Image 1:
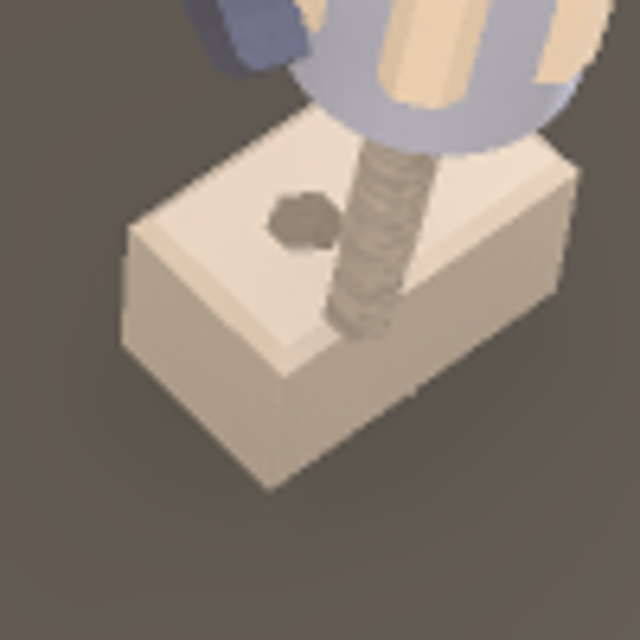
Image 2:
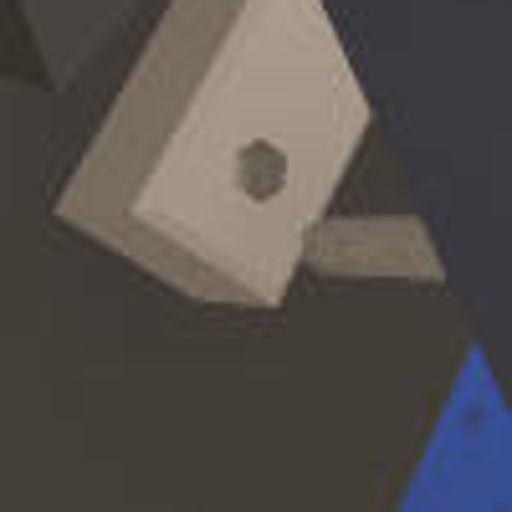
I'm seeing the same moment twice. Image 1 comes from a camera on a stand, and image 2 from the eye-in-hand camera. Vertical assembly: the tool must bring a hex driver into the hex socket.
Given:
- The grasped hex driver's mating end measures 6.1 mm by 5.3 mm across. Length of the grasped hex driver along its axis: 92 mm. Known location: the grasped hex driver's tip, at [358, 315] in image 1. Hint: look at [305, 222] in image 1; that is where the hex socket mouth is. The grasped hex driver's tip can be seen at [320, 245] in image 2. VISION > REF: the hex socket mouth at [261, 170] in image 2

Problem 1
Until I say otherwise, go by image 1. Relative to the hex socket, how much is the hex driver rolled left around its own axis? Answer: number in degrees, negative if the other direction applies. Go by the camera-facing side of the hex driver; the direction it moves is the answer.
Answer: 0
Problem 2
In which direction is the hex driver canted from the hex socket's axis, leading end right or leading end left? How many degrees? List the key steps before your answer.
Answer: Leading end at [358, 315]
30 mm back along its center line: [416, 88]
If it were straight, that would be at [391, 82]
The difference has a component of 26.3 px right
At about 13.36 px/mm, that's 26.3 / 13.36 = 2.0 mm
Its tail end leans asin(2.0 / 30) = 4° that way, so its leading end points left
Final answer: 4 deg left
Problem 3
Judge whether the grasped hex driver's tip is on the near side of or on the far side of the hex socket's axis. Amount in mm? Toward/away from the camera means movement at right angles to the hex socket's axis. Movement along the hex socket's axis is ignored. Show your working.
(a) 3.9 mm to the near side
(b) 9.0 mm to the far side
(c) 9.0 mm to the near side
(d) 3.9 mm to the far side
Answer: Image 1: leading end at [358, 315], hex socket at [305, 222]
Image 2: leading end at [320, 245], hex socket at [261, 170]
Let g be the gap along the axis, d the offset away from image 1's camera, and s the offset to the right in image 1
s ≈ 5.2 mm
In image 1 it looks -7.0 mm out along the axis: 0.6 g + 0.8 d - 0.01 s = -7.0
In image 2 it looks 8.0 mm across the axis (down is positive): -0.99 d - 0.17 s = 8.0
Solving: g = 0.4 mm, d = -9.0 mm
Final answer: c
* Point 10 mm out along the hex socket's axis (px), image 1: [314, 147]
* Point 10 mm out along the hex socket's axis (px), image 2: [316, 169]
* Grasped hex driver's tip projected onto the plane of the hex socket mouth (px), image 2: [317, 244]
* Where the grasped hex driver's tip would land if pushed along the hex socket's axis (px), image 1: [358, 319]
